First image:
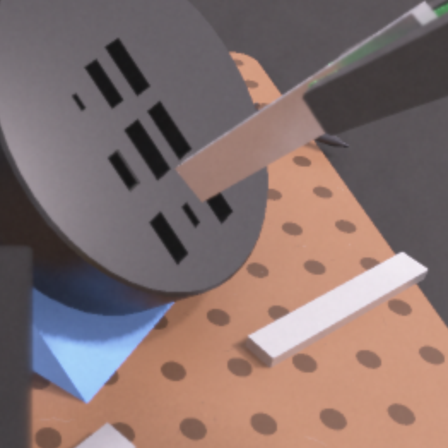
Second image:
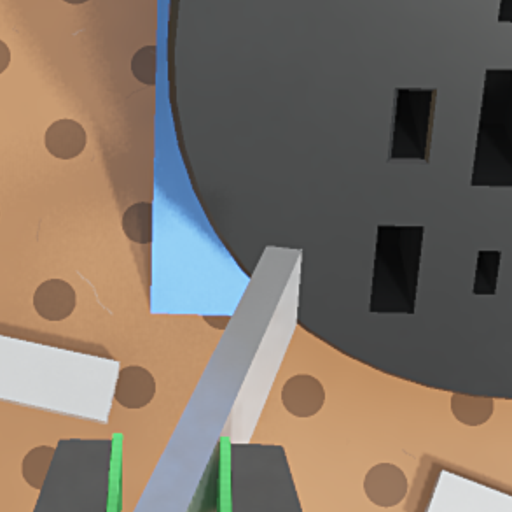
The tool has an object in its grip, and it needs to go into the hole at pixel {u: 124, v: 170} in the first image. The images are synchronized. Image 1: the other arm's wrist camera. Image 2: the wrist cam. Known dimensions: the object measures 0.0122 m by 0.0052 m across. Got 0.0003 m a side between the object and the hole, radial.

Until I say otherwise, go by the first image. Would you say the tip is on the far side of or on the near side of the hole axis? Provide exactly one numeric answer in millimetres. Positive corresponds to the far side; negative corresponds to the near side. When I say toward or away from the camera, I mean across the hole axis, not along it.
-21.3
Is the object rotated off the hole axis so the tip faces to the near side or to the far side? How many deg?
13.7° to the far side
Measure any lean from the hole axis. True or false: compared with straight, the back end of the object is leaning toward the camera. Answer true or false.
true
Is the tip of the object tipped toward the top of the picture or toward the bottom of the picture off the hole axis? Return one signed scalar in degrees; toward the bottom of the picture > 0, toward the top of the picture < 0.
5.2
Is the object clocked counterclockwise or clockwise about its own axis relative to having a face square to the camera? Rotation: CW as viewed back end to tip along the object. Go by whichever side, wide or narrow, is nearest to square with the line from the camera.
Counterclockwise
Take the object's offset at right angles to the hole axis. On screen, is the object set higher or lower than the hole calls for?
lower
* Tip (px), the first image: (193,180)
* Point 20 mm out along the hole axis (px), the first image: (165,149)
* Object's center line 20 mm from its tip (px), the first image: (233,156)
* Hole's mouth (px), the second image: (411,126)
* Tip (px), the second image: (281,285)
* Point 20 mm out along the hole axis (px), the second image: (425,179)
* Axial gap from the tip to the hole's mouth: 41.8 mm
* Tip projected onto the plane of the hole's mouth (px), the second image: (271,162)
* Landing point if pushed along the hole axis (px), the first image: (99,222)
